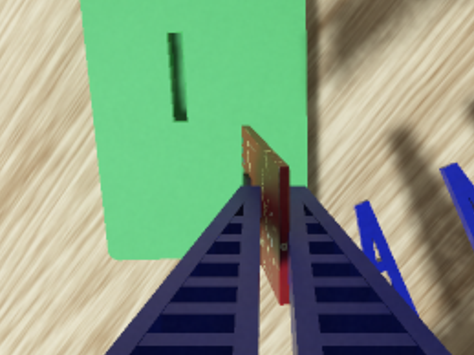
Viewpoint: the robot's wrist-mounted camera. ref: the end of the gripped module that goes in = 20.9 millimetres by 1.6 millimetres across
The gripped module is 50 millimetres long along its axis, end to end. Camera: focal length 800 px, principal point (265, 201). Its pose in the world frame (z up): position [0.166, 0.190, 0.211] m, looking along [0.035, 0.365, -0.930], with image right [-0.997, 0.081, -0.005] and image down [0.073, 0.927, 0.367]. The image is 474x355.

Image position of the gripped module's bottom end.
(245, 175)
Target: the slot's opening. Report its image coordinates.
(177, 78)
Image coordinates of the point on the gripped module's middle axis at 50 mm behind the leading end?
(284, 236)
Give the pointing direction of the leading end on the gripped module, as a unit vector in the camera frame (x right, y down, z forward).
[-0.14, -0.21, 0.97]
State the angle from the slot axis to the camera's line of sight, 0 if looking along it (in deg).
14 degrees
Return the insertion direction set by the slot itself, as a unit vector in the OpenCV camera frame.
[0.01, -0.37, 0.93]
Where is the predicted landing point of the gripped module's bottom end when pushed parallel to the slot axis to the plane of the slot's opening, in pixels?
(250, 117)
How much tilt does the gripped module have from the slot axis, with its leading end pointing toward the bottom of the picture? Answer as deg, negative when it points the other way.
9
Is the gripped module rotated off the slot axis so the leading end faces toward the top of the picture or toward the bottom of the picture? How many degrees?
down, 9 degrees
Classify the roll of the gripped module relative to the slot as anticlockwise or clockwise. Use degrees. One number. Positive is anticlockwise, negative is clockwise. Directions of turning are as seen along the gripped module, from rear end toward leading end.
-2
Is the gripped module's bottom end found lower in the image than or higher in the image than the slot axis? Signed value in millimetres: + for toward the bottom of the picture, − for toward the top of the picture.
10
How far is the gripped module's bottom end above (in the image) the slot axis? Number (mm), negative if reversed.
-10
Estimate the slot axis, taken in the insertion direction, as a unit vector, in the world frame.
[0.00, 0.00, -1.00]
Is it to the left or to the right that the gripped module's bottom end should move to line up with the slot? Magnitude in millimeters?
left, 19 mm
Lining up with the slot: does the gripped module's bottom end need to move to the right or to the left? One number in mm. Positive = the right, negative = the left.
-19
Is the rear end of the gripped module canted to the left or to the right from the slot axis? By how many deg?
right, 8 degrees
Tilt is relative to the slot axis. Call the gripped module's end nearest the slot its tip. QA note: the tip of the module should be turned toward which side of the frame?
Right
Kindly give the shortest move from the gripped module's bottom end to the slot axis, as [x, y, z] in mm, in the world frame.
[17.6, -11.7, 0.0]
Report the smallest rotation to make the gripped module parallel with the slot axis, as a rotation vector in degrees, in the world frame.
[-8, 9, 0]
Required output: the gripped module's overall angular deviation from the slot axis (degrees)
12 degrees
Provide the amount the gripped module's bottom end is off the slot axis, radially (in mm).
21 mm
